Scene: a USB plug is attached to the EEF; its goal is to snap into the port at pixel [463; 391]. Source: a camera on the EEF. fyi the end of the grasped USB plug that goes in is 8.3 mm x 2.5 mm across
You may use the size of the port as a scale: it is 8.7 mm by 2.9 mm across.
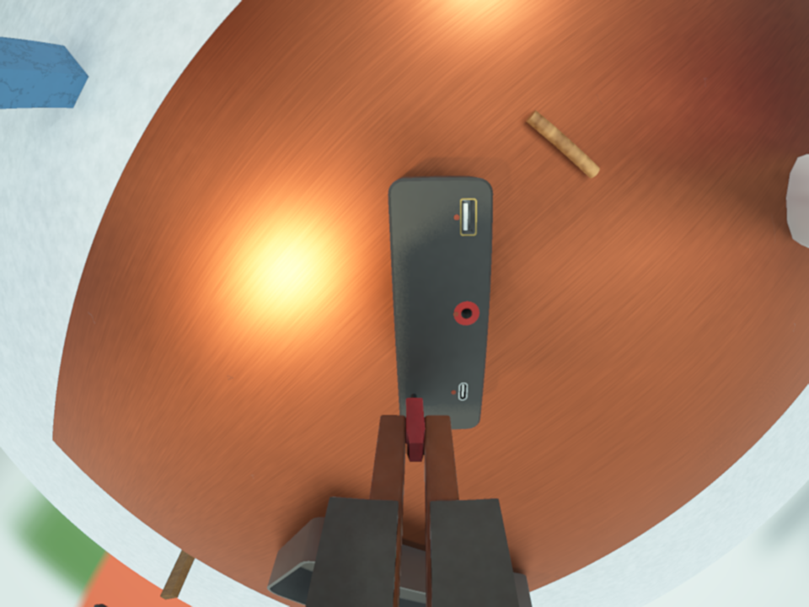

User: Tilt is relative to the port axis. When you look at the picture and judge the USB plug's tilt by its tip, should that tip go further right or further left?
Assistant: The tip should go further right.

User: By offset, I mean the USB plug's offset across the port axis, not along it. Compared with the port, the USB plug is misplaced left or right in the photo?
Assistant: Left

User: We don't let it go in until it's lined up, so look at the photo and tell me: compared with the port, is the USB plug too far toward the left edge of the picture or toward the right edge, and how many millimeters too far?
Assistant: Toward the left edge, 21.6 mm
